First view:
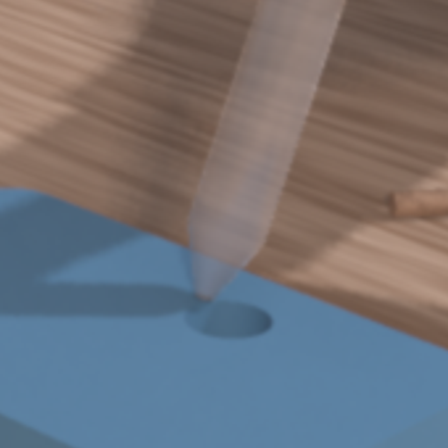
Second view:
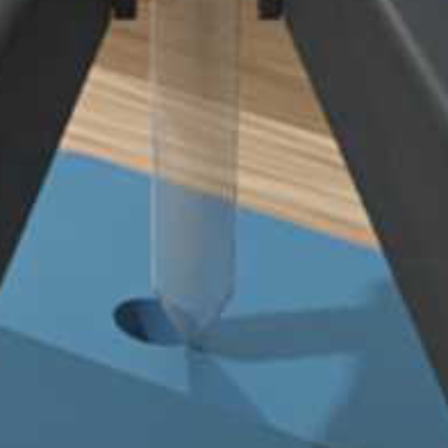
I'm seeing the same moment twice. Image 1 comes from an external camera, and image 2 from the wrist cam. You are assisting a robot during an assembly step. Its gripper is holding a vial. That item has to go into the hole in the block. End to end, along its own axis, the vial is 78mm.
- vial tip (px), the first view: [204, 297]
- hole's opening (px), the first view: [228, 319]
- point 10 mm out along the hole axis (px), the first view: [232, 245]
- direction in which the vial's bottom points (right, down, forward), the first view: [-0.28, 0.92, 0.27]
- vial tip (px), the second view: [193, 339]
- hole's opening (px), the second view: [156, 321]
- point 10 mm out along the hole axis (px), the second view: [171, 247]
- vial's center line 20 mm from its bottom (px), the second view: [194, 207]
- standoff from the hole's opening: 1 mm
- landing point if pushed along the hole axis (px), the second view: [192, 343]
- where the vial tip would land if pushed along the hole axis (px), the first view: [203, 301]

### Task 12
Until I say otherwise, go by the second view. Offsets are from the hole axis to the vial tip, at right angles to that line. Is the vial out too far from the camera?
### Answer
No

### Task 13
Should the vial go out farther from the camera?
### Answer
Yes

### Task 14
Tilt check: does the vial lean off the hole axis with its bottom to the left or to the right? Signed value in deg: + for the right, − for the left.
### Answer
9

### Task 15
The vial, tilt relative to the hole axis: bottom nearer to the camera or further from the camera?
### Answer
further

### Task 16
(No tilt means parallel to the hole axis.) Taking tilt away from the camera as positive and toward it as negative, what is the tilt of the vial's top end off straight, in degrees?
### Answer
-15°
